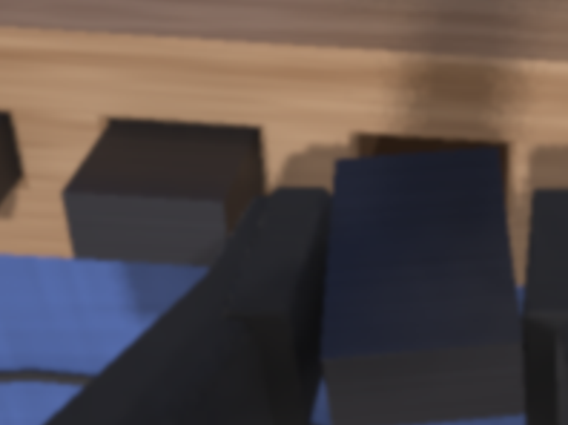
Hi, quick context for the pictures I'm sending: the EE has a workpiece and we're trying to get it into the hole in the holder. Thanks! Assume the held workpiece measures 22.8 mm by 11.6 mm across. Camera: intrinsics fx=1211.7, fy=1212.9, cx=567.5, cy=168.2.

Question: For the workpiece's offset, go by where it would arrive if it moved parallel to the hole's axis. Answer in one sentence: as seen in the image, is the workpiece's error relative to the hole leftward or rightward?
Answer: Its error is leftward.
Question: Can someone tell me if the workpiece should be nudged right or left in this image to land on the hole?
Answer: It should be nudged right.
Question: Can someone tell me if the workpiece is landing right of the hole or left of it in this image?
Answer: It's landing left of it.
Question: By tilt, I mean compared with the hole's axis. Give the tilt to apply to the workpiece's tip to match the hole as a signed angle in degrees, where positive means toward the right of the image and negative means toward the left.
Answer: +8.3°
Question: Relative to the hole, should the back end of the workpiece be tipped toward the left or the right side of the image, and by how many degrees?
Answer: Toward the left side, 8.3 degrees
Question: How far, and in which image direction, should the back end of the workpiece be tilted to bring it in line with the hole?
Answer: 8.3° to the left
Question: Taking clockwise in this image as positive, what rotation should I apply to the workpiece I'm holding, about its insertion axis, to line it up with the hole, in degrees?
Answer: +4.0°
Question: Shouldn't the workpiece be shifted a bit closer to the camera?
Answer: No
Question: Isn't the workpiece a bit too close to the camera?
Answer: Yes
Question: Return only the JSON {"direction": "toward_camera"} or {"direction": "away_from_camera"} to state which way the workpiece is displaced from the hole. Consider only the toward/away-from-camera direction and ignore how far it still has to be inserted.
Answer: {"direction": "toward_camera"}
